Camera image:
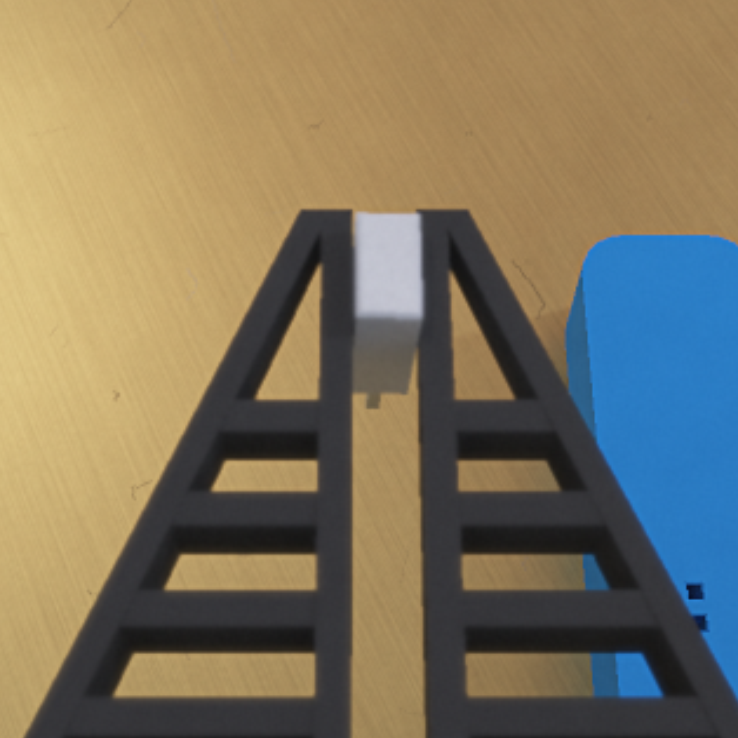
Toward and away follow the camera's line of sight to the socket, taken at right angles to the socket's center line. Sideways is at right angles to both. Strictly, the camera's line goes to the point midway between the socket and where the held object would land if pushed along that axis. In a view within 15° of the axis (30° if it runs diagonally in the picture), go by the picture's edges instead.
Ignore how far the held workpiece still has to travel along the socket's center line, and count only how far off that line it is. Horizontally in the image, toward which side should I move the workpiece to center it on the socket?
The right.

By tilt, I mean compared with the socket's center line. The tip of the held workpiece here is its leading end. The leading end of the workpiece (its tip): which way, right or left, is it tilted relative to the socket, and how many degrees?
Left, 3°

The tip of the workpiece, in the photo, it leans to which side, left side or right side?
left
